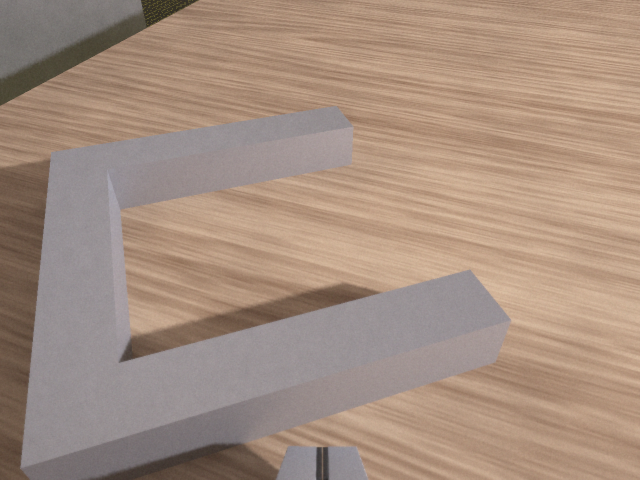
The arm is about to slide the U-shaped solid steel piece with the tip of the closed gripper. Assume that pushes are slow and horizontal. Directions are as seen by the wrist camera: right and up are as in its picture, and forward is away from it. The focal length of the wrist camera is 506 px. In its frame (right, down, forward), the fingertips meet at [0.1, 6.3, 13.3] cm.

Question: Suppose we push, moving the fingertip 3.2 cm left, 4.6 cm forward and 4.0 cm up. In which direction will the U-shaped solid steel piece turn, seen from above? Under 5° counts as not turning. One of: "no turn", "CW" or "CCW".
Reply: no turn
